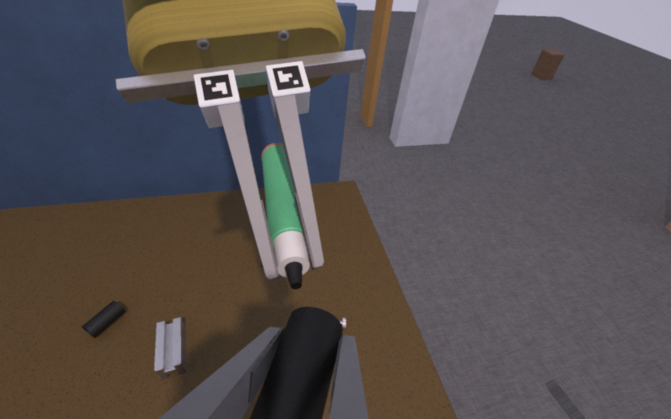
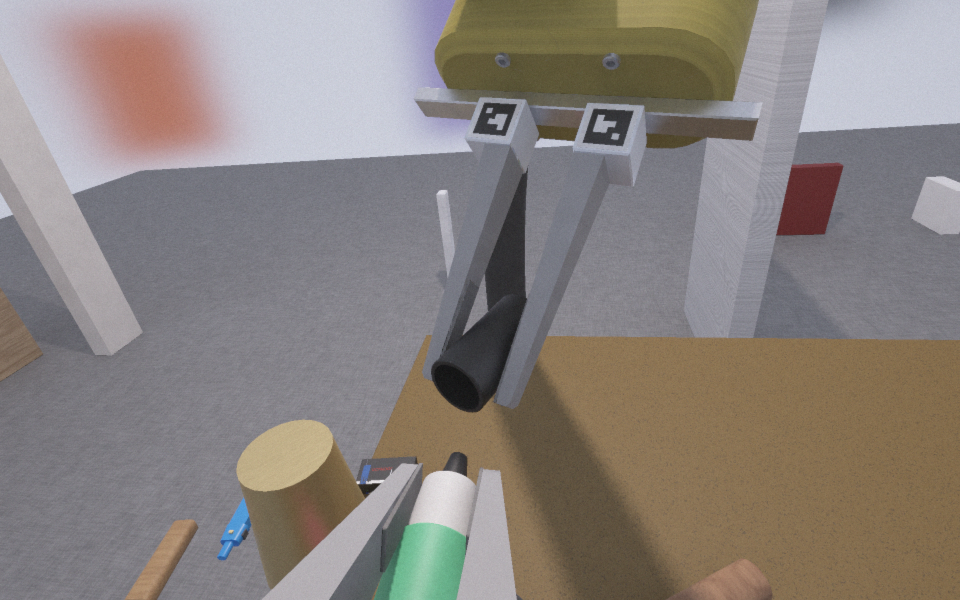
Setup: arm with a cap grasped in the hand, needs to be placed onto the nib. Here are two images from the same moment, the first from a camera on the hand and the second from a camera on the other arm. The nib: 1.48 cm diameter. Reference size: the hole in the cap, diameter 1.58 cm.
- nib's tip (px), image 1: (296, 285)
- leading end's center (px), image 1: (316, 323)
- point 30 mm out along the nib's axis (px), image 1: (307, 361)
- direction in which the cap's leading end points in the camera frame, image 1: [0.22, -0.59, 0.78]
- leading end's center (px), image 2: (456, 387)
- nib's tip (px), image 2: (458, 457)
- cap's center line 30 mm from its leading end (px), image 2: (511, 328)
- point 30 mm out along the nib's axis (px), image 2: (478, 378)
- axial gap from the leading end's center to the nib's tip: 20.0 mm
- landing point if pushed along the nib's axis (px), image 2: (439, 442)
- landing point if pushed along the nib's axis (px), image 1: (307, 276)
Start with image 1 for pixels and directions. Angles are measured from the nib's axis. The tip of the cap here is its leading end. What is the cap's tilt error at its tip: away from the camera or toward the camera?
The tip is off by 5.3° away from the camera.
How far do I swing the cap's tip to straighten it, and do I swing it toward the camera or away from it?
5.3°, toward the camera
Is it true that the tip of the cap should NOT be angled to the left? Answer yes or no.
no
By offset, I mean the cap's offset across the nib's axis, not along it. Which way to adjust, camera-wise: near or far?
Far.
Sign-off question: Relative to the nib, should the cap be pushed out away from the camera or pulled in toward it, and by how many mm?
Out away from the camera, 4.5 mm
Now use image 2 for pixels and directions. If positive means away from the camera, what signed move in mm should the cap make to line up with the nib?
+3.4 mm
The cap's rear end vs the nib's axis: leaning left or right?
right
